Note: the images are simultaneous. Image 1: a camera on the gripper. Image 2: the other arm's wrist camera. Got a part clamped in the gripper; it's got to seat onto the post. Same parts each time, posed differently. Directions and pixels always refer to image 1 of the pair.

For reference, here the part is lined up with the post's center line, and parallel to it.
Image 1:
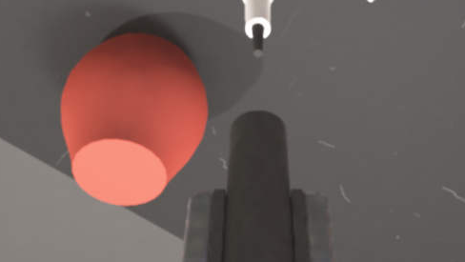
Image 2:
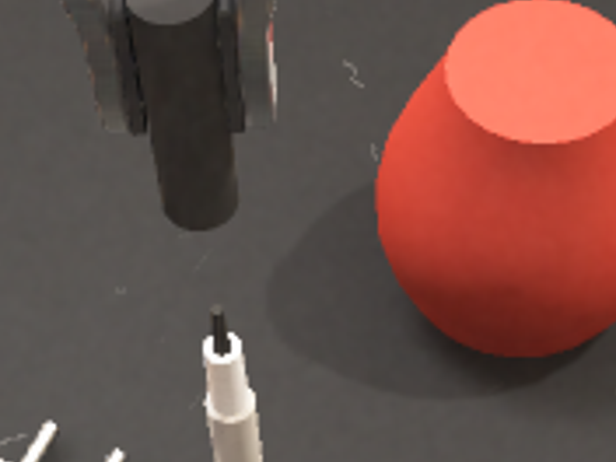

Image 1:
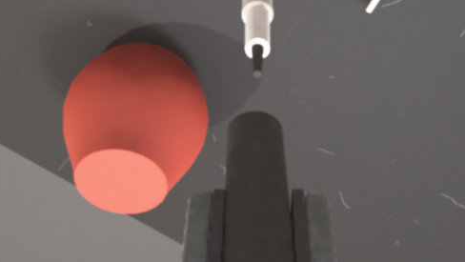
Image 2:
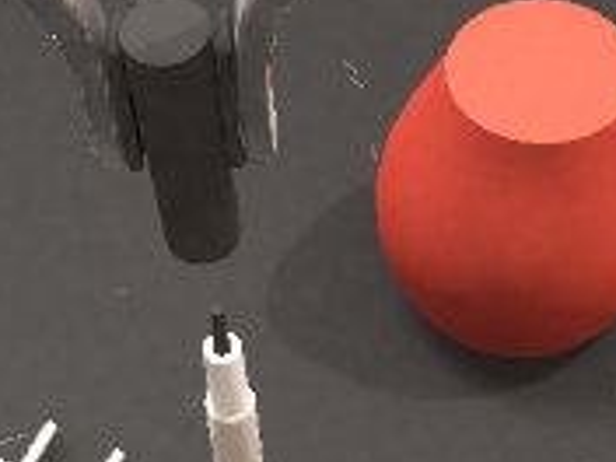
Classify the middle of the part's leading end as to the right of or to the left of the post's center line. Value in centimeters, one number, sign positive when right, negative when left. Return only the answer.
-0.1
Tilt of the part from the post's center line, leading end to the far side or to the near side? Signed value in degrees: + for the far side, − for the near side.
1
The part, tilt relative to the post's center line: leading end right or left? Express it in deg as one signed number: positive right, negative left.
-1
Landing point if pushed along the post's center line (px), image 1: (255, 56)

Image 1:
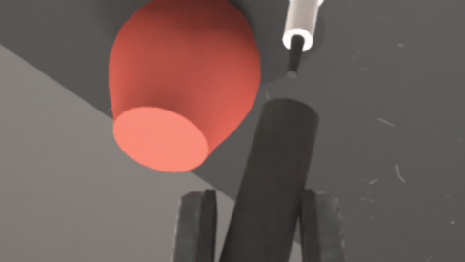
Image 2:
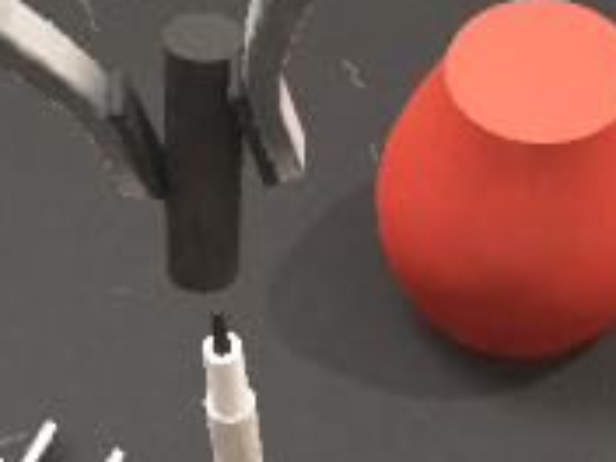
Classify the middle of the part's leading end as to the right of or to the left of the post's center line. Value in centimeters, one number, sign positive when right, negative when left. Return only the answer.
0.1
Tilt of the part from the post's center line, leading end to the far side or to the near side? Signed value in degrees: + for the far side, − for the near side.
-13
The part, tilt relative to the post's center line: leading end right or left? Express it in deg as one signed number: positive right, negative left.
4
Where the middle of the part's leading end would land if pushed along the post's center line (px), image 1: (297, 74)

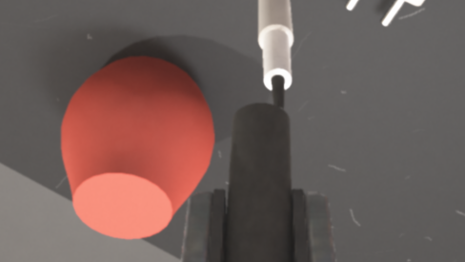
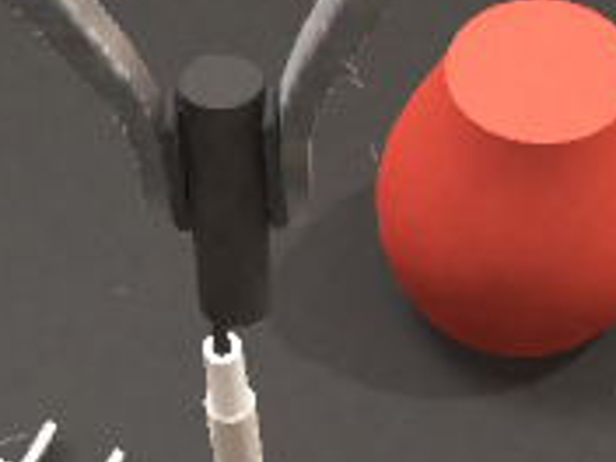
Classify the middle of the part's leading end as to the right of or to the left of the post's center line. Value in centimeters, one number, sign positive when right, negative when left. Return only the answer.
-0.4
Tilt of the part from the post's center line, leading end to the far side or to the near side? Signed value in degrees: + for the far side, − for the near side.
-10
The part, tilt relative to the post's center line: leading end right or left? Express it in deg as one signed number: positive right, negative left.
2
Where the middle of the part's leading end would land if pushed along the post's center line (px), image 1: (261, 91)
